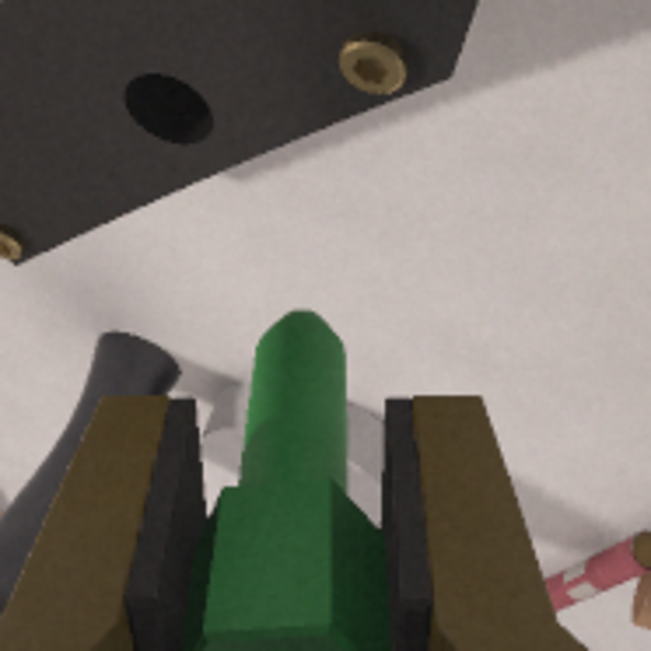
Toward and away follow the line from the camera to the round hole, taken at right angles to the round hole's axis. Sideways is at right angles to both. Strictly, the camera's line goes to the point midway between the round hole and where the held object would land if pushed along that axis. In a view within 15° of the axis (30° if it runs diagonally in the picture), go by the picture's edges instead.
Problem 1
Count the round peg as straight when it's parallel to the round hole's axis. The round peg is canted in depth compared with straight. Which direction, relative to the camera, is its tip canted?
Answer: Away from the camera
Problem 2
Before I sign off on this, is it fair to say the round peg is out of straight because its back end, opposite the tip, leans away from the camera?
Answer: No
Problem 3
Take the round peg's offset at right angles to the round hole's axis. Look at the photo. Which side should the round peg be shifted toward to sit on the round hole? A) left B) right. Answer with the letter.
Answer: A
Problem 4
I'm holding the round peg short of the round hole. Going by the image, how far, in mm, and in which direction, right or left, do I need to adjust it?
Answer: 25 mm, left
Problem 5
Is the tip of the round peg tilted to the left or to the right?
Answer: The tip is tilted to the left.
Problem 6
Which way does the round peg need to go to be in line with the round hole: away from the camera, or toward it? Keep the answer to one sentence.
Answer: It needs to go toward the camera.
